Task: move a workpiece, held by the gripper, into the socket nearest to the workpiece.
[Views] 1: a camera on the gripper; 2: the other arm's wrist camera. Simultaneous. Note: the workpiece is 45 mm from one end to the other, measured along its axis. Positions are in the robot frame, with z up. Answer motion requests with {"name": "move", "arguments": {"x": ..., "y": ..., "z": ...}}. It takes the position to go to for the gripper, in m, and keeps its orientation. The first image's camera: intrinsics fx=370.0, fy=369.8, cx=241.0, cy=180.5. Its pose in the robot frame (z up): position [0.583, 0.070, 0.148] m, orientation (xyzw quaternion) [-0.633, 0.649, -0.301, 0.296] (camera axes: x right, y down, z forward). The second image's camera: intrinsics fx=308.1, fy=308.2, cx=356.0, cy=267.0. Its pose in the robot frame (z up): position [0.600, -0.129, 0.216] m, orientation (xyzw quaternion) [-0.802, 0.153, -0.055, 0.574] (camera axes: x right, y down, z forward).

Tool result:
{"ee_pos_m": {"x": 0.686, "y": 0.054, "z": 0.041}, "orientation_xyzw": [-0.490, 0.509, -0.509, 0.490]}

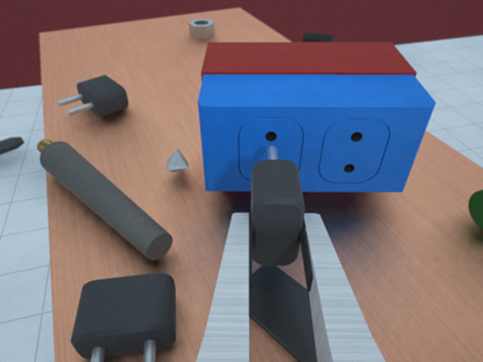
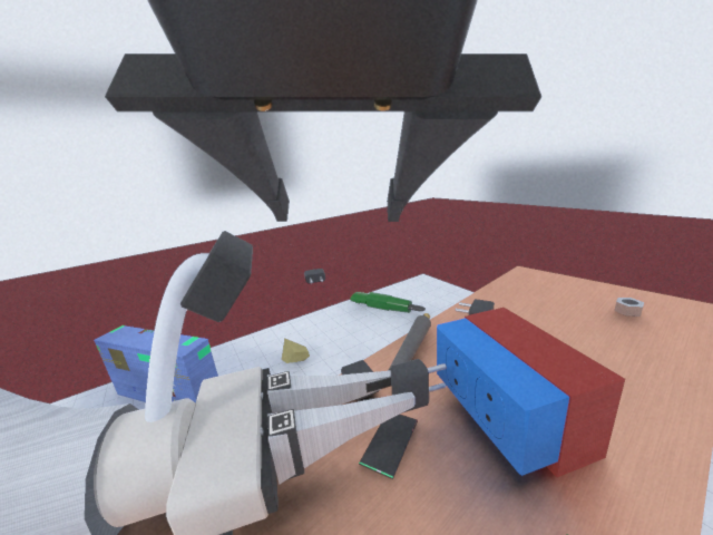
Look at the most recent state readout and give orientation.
[-0.490, 0.509, -0.509, 0.490]
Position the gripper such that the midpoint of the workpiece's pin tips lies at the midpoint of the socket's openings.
{"name": "move", "arguments": {"x": 0.696, "y": 0.054, "z": 0.041}}
